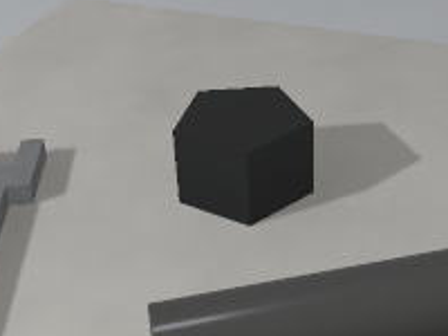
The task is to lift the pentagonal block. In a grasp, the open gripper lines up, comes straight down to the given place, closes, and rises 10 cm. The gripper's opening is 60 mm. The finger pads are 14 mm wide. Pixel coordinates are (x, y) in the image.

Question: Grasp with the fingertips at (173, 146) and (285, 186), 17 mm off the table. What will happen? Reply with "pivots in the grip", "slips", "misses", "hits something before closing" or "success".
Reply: success
